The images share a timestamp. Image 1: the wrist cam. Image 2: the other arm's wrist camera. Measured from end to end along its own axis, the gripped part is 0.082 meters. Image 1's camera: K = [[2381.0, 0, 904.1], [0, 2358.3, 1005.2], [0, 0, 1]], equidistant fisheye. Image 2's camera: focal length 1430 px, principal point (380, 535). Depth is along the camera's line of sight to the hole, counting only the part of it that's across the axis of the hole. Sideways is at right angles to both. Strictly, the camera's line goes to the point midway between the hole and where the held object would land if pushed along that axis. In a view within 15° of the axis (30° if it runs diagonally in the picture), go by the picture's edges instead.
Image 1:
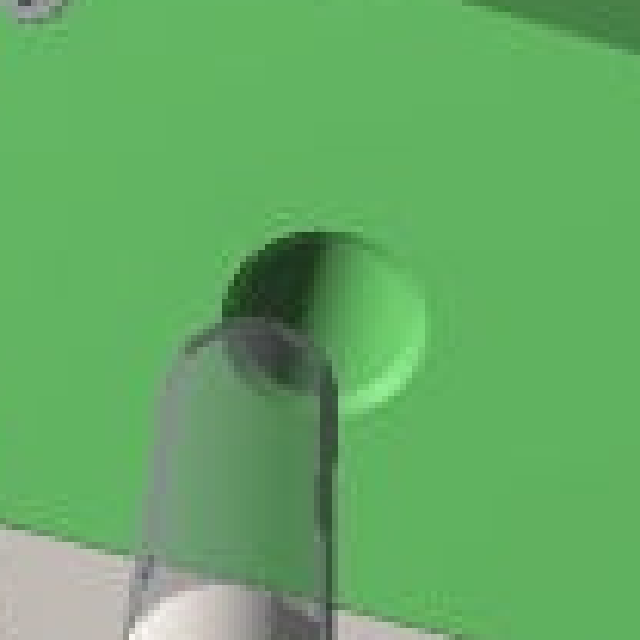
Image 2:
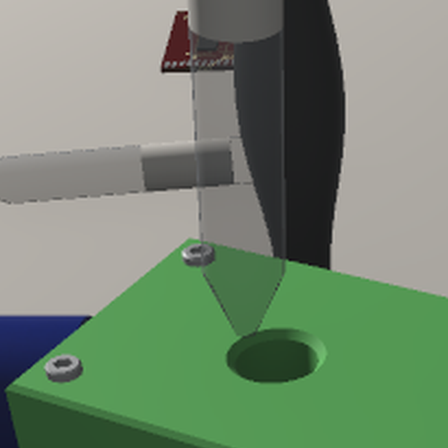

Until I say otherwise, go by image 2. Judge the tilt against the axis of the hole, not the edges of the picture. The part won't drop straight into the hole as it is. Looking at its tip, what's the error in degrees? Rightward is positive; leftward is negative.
-4°
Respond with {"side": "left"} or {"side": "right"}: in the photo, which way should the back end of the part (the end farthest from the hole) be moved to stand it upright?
{"side": "left"}
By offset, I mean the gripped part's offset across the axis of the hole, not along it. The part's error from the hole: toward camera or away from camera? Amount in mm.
Away from camera, 1.7 mm.
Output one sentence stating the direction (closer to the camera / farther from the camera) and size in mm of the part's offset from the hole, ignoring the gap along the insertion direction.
The part is 1.7 mm farther from the camera.
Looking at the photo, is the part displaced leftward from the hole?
Yes
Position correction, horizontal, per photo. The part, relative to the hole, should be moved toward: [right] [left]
Right
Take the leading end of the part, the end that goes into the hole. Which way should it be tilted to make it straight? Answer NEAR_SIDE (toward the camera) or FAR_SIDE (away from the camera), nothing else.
NEAR_SIDE
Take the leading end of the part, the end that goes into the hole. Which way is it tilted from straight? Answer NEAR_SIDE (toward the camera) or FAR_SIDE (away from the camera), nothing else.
FAR_SIDE
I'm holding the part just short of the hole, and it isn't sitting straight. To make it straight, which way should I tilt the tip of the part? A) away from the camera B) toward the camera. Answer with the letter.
B
